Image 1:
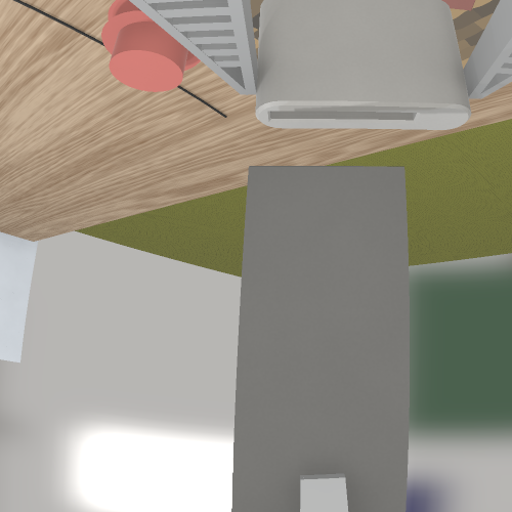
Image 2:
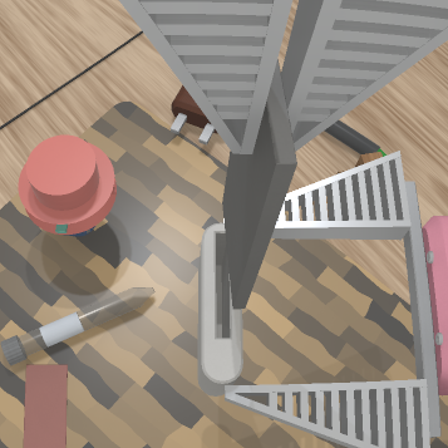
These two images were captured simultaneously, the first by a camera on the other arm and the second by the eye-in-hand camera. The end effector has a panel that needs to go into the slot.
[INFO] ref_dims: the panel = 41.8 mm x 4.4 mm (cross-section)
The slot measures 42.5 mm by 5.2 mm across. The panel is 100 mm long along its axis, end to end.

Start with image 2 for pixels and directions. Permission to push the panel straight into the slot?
No. Roll the panel 4 degrees clockwise, as seen from its rear end. Move the panel 1.1 mm to the left and 6.2 mm nearer to the camera. Then push it straight in.
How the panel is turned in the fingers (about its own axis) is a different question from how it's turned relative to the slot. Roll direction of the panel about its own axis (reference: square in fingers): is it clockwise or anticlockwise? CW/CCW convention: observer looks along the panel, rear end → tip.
Anticlockwise
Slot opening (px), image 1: (344, 117)
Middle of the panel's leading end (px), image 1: (326, 168)
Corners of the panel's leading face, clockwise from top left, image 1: (248, 165), (404, 166), (402, 172), (251, 171)
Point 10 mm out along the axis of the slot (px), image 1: (345, 148)
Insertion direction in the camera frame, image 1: [0.00, -0.94, 0.35]
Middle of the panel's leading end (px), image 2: (233, 254)
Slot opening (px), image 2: (222, 283)
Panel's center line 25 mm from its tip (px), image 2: (240, 225)
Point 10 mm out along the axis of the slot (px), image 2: (224, 275)
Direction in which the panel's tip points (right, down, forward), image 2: [-0.02, 0.35, 0.94]
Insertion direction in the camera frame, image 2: [-0.02, 0.32, 0.95]
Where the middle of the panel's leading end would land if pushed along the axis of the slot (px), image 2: (229, 269)
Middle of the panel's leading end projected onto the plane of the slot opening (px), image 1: (324, 112)
